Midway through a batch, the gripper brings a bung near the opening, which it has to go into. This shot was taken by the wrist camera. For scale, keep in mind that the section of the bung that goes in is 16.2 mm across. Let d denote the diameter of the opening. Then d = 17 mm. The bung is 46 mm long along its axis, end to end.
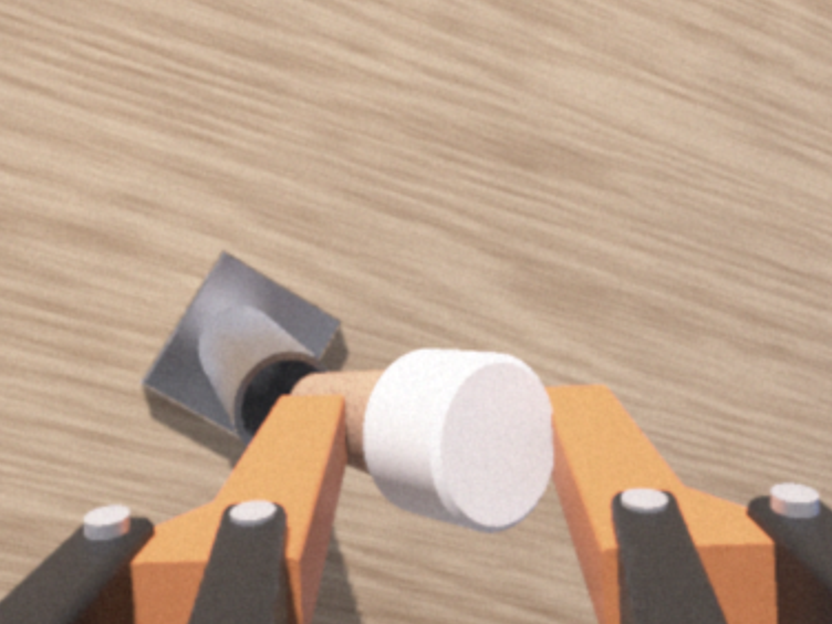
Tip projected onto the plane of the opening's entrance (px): x=301, y=393
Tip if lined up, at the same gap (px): x=302, y=425
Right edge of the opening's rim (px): x=332, y=403
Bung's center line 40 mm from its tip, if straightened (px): x=381, y=480
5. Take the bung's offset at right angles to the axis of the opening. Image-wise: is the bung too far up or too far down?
Too far up
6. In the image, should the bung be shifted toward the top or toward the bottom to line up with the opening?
Toward the bottom
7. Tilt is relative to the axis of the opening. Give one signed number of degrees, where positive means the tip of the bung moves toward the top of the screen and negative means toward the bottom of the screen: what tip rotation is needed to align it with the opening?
6
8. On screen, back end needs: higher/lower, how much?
Lower, 6°
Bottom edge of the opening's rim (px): x=287, y=454
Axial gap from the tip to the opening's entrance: 14 mm
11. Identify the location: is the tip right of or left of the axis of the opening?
Right
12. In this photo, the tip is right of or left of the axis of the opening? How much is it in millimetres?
Right, 3 mm
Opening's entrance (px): x=287, y=406
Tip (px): x=317, y=411
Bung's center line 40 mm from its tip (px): x=469, y=436
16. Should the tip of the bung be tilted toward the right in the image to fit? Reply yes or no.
yes
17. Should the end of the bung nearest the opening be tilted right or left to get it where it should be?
right
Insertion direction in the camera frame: [-0.30, 0.10, 0.95]
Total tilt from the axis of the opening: 20 deg
